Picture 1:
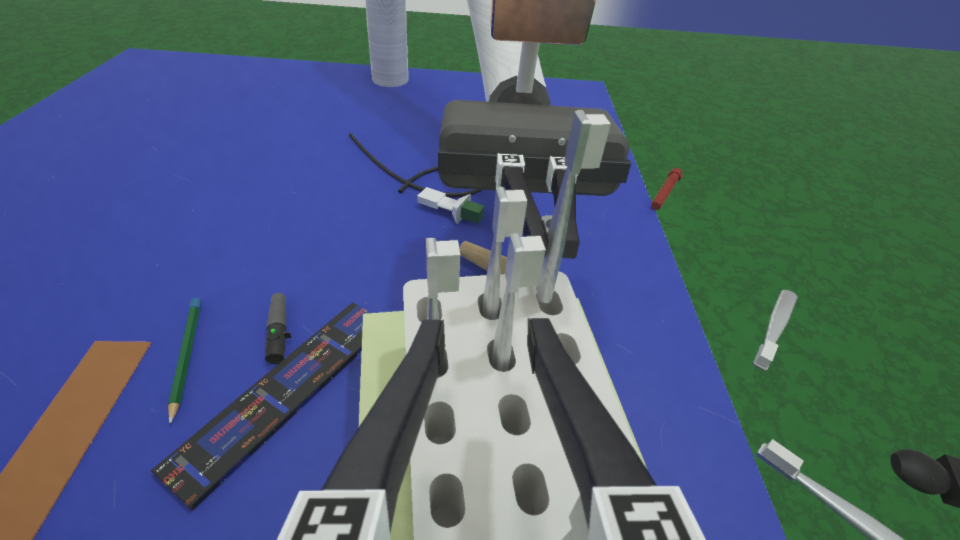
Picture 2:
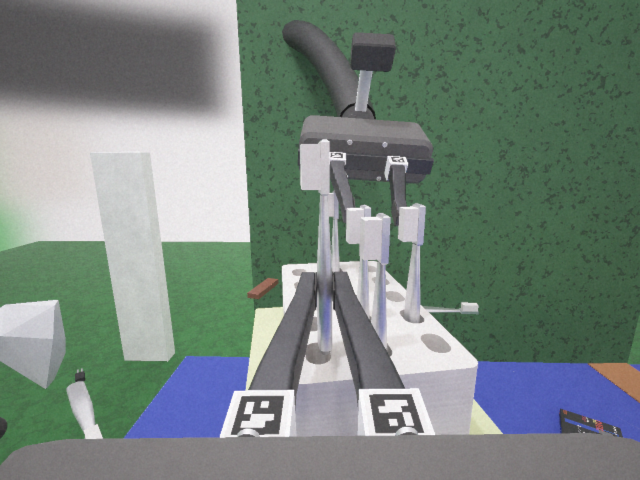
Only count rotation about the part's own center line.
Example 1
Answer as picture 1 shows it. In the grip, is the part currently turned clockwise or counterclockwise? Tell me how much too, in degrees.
Counterclockwise, 8 degrees
